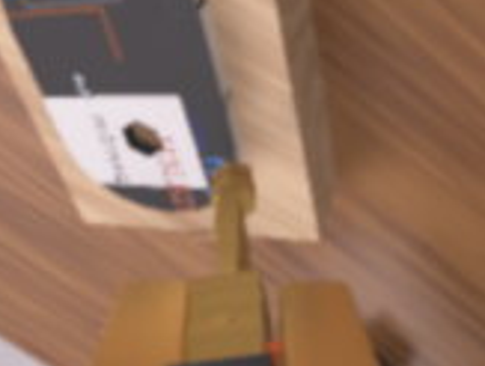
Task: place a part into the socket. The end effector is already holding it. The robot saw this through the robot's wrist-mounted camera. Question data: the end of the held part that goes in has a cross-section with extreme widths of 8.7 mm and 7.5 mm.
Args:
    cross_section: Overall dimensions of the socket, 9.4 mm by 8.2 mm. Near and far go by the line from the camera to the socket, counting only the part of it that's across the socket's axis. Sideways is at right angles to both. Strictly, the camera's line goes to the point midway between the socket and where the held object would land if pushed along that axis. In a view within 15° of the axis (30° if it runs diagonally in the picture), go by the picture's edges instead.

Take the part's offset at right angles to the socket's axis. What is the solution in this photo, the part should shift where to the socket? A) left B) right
A

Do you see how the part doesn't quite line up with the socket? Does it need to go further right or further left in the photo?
It needs to go further left.

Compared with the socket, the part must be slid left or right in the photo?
Left

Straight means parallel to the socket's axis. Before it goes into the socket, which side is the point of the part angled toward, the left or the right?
It's angled toward the left.

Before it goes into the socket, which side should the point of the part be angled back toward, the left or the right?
It should be angled back toward the right.

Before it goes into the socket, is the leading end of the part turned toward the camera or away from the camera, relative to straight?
away
